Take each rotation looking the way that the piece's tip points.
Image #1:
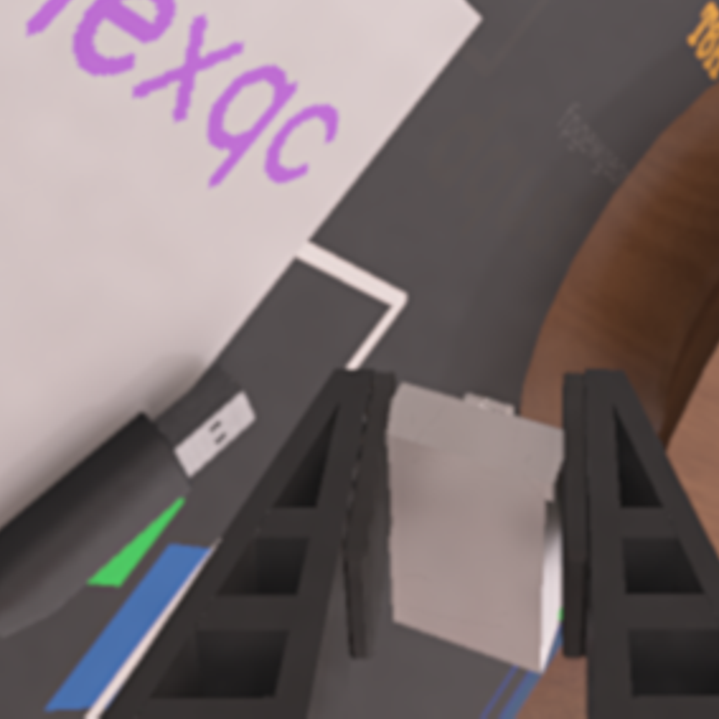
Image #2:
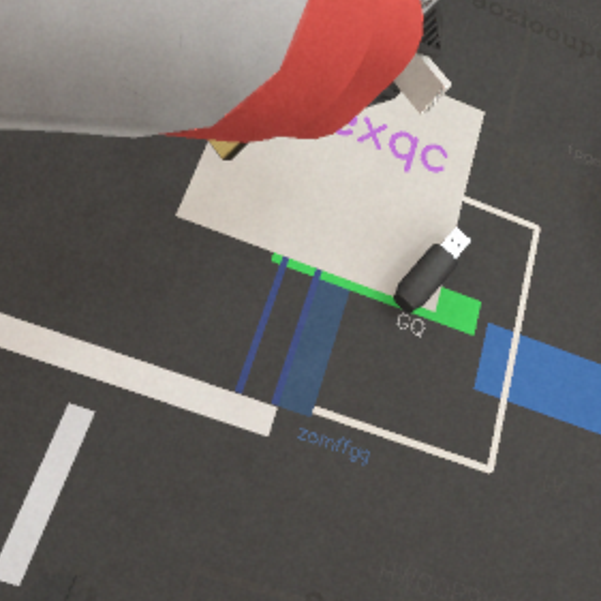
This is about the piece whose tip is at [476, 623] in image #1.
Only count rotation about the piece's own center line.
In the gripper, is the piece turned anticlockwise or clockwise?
clockwise

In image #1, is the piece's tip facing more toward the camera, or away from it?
away

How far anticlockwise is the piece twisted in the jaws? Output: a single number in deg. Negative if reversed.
-19
